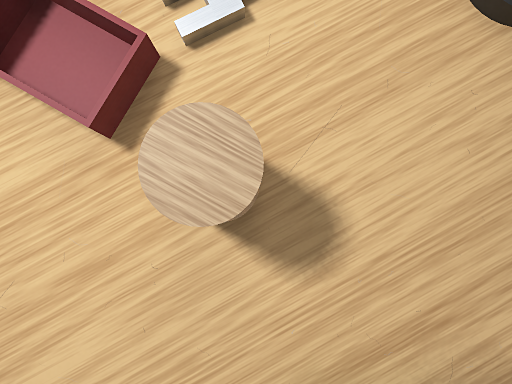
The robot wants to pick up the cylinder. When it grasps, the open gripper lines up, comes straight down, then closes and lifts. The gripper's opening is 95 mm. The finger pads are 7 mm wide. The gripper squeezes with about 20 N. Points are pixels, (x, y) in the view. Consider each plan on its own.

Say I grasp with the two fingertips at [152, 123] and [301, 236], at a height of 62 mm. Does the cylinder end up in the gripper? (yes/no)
yes

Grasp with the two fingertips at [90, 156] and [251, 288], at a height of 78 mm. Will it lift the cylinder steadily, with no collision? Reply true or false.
false

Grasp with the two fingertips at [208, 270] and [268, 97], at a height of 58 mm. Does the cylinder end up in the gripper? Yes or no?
Yes
